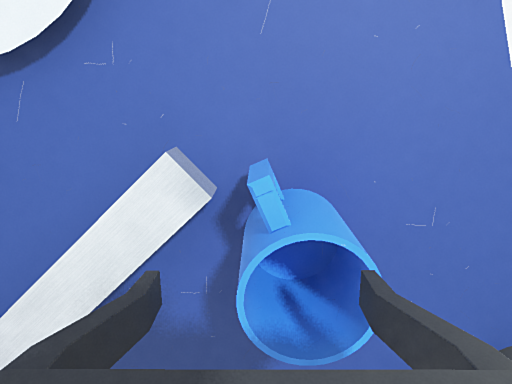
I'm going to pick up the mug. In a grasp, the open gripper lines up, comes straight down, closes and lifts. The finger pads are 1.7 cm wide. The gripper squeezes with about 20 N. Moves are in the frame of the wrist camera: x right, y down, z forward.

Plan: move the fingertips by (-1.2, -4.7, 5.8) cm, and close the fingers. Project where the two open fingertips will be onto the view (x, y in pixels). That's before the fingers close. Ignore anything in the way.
(167, 182) and (311, 181)

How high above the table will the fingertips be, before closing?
3.7 cm

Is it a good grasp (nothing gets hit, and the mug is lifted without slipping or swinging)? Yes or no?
Yes
